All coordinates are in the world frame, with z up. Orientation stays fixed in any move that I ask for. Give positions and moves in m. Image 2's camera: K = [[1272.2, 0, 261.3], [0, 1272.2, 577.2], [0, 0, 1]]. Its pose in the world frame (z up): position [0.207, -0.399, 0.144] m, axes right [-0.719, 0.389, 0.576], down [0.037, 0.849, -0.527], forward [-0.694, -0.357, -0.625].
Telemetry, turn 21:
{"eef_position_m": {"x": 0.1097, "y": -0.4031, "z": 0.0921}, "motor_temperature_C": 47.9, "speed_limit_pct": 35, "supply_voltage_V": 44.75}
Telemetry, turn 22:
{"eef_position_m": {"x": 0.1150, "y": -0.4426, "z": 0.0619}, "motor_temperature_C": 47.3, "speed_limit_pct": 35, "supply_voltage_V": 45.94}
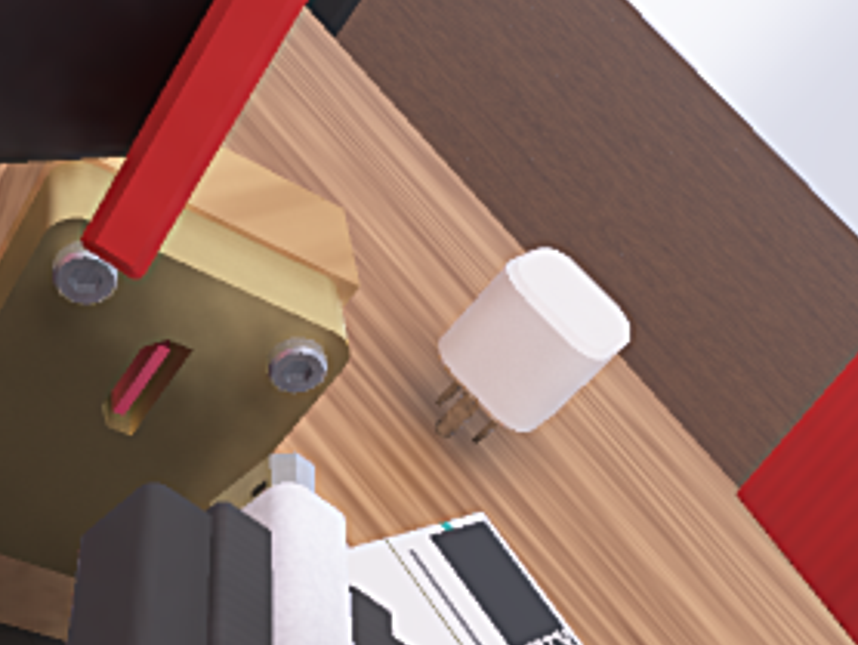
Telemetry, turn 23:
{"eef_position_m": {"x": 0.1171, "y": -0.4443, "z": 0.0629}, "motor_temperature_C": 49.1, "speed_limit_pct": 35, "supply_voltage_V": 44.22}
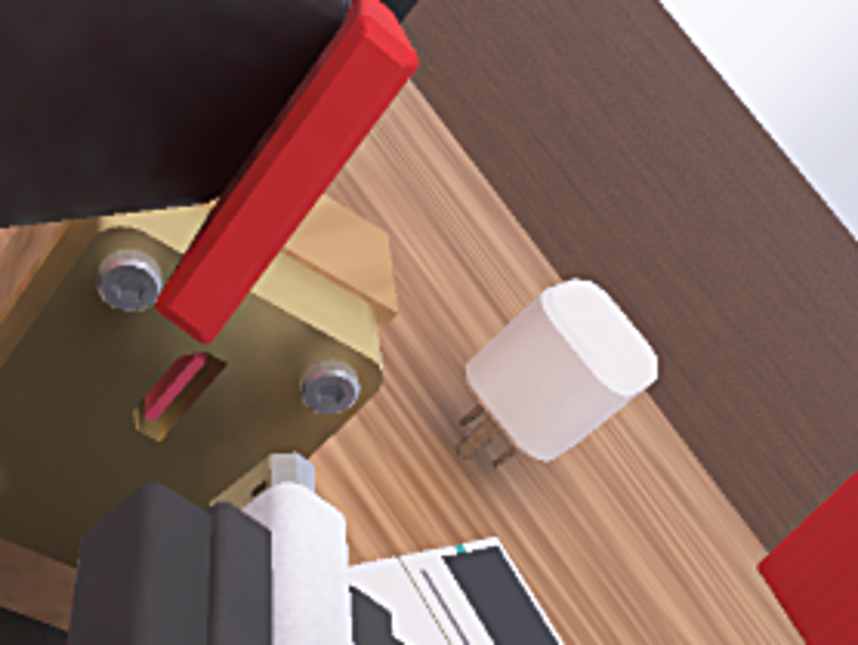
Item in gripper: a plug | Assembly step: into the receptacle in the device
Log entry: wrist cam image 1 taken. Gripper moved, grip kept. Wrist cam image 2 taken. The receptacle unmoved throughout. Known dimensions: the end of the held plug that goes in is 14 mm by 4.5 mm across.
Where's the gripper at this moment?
{"x": 0.1171, "y": -0.4443, "z": 0.0629}
